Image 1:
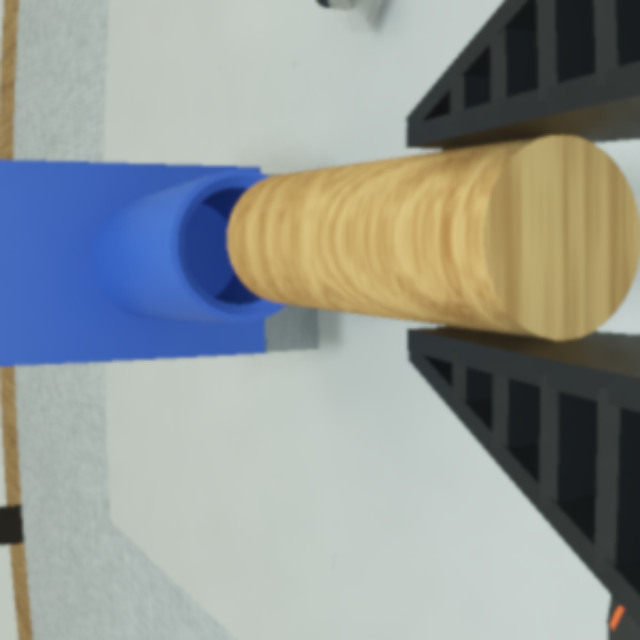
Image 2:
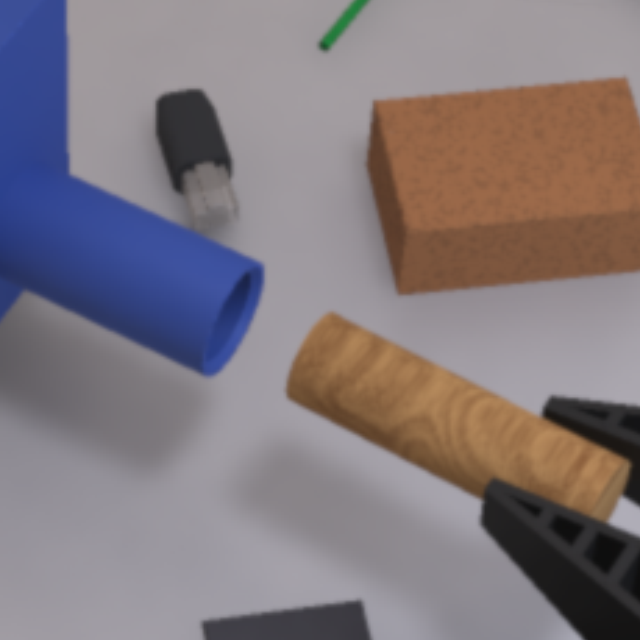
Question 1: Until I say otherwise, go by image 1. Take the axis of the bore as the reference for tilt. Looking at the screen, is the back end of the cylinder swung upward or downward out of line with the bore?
downward
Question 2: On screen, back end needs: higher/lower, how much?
Higher, 3°
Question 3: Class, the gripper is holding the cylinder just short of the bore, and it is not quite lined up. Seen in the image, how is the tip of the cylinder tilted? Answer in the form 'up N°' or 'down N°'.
up 3°
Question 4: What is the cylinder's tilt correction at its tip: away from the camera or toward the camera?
The tip needs 2° toward the camera.
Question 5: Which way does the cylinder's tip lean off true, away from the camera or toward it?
Away
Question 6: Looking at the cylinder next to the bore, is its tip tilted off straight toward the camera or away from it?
Its tip is tilted off away from the camera.
